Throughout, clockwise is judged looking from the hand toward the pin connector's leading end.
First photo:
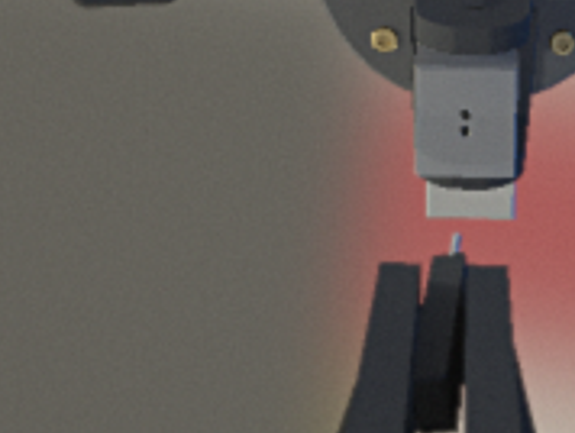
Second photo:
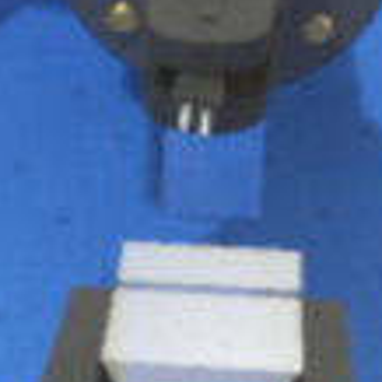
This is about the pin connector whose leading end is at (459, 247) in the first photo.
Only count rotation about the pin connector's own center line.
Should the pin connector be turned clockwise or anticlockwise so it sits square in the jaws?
clockwise

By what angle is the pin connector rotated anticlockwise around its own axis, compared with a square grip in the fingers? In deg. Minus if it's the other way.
11.6

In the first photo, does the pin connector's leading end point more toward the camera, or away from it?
away
